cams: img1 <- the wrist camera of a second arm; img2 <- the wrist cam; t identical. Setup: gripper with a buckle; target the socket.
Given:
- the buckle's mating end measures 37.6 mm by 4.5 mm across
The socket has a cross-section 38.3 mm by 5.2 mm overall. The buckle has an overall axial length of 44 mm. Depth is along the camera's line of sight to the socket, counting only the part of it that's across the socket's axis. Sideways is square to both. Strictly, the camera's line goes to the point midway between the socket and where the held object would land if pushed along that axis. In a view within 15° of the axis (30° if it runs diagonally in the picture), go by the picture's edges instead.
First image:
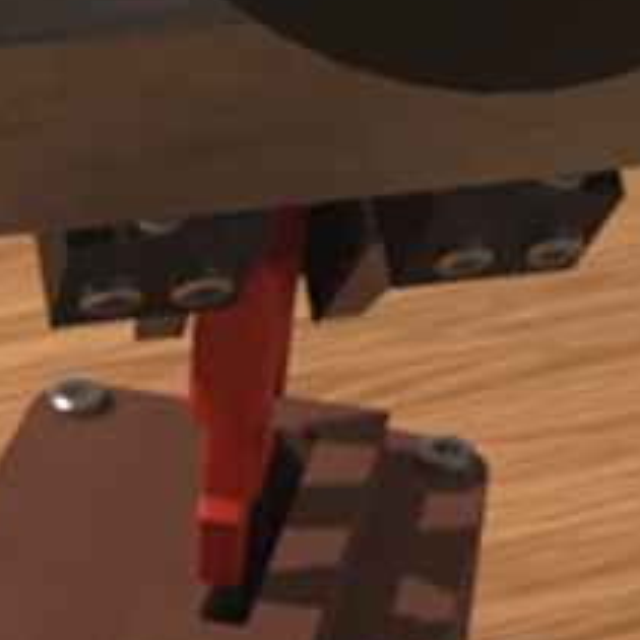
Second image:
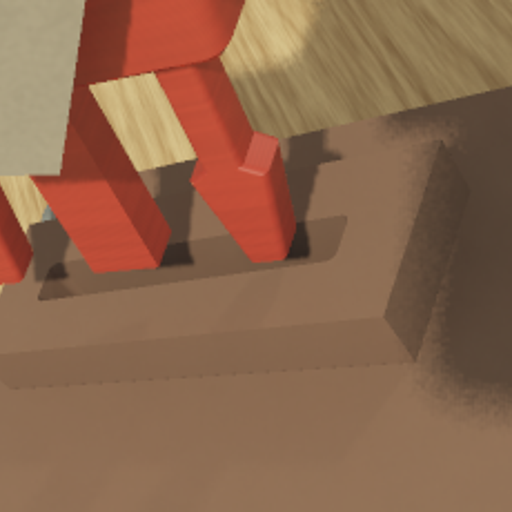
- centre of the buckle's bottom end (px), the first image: (243, 475)
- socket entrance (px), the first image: (260, 521)
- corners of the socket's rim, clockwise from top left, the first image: (274, 426), (319, 433), (246, 628), (196, 619)
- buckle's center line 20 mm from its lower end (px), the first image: (254, 332)
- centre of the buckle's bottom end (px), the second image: (134, 255)
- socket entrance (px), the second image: (176, 262)
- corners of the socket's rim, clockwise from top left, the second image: (51, 264), (350, 213), (334, 260), (35, 301)
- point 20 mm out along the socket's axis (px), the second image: (64, 133)
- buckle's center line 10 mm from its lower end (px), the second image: (91, 187)
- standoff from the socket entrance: 4.8 mm
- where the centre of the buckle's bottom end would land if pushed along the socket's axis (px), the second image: (159, 283)
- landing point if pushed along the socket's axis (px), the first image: (240, 512)
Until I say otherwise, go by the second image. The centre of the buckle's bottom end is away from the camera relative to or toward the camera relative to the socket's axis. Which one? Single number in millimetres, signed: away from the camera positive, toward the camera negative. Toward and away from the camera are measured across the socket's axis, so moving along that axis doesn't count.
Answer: -0.7
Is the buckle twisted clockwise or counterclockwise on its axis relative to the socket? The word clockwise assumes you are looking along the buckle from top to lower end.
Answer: counterclockwise
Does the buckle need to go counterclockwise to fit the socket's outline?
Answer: No
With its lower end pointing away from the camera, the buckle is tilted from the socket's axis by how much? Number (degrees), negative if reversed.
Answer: 5
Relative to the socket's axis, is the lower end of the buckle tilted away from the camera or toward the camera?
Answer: away
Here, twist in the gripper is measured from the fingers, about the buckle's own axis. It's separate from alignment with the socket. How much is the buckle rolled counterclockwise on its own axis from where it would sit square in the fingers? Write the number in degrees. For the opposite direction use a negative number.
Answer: -23
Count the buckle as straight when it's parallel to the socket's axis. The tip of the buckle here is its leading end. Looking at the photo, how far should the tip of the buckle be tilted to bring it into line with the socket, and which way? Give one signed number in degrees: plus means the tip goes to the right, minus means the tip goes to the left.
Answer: 7°
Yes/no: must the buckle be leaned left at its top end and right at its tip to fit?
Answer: yes
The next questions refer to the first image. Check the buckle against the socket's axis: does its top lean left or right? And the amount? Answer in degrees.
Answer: 1° right
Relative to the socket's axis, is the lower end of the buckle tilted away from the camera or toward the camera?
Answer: away
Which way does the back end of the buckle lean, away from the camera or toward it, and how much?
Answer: Toward the camera, 9 degrees.
